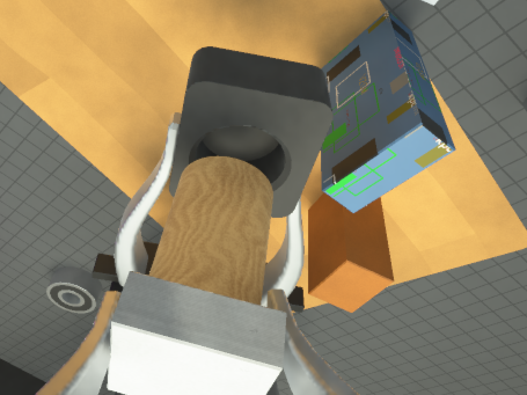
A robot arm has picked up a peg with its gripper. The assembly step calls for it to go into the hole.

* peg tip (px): (225, 190)
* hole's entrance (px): (239, 164)
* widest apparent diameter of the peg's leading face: 95 px
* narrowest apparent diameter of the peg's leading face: 63 px
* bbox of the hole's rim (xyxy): [194, 129, 285, 195]
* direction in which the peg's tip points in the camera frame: [0.19, -0.62, 0.76]
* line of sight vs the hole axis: 43.7°
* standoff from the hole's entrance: 13.6 mm
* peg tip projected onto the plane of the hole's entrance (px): (227, 161)
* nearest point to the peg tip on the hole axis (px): (238, 193)
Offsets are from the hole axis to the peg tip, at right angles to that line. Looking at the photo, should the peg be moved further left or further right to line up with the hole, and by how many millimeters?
Further right, 4.2 mm
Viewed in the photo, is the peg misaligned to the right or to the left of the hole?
Left
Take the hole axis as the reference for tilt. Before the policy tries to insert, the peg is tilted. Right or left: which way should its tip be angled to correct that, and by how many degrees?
Left, 6.5 degrees
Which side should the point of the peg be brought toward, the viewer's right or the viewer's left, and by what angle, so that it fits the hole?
The viewer's left, 6.5°
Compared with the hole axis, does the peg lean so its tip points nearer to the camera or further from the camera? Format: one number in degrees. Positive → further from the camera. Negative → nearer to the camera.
-1.2
